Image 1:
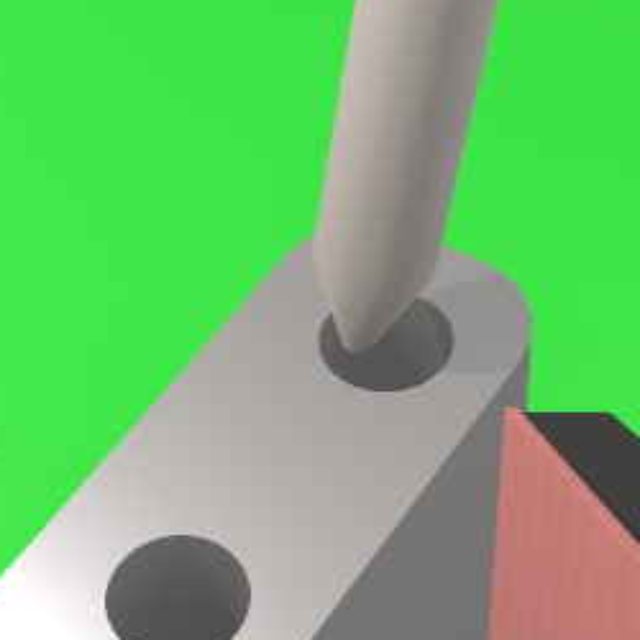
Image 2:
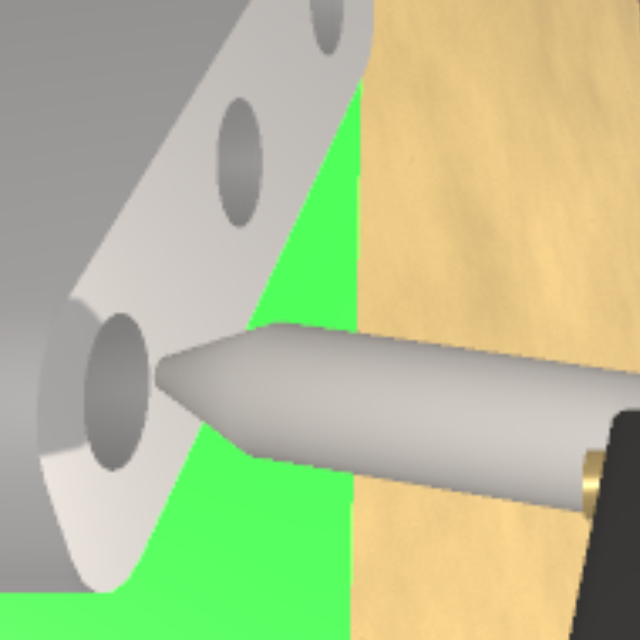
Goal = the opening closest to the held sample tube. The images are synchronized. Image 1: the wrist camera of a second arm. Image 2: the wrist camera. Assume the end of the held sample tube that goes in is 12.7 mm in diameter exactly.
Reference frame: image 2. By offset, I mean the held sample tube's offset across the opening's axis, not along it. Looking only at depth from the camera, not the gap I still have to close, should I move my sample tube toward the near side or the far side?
Toward the near side.
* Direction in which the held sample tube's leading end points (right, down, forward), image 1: [-0.04, 0.80, 0.60]
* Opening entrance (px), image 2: (118, 391)
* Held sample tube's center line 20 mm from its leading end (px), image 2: (352, 402)
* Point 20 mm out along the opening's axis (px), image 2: (334, 391)
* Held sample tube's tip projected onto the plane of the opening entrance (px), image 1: (357, 359)
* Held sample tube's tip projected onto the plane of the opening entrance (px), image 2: (135, 372)
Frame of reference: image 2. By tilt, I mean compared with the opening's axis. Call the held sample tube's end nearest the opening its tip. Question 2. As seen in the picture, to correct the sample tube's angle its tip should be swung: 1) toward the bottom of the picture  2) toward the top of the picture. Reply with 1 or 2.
1
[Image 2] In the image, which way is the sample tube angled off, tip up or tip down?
Tip up
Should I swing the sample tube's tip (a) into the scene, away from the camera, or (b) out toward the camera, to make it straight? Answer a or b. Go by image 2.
b
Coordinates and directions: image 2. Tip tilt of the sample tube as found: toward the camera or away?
As found, the tip is tilted 14° away from the camera.
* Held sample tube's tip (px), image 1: (356, 343)
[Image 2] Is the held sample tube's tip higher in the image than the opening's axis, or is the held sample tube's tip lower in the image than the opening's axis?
Higher
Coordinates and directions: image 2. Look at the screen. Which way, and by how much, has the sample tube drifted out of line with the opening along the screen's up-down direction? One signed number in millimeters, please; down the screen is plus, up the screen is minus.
-1.7 mm
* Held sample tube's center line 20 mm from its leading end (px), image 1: (388, 188)
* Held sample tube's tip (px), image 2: (164, 372)
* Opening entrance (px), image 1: (385, 339)
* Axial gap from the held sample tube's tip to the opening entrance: 2.8 mm
